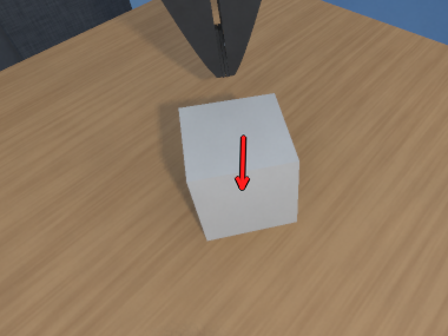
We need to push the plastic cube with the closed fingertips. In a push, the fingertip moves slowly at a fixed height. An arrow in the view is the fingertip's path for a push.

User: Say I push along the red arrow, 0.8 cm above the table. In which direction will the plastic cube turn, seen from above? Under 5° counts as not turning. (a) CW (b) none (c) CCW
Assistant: b
